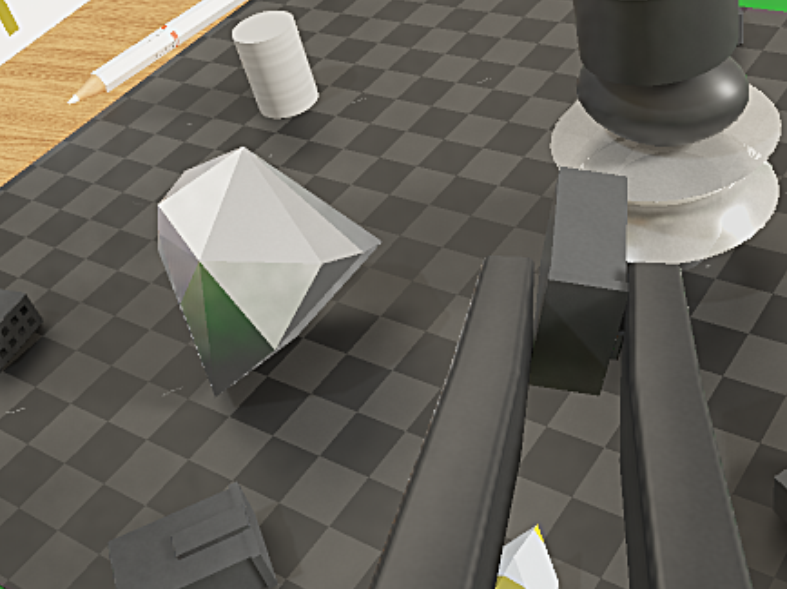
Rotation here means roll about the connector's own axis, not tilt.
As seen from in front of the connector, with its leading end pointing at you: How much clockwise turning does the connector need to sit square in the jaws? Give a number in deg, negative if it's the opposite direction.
+8.2
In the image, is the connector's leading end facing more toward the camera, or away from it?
away
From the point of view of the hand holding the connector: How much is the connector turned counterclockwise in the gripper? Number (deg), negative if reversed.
-8.2
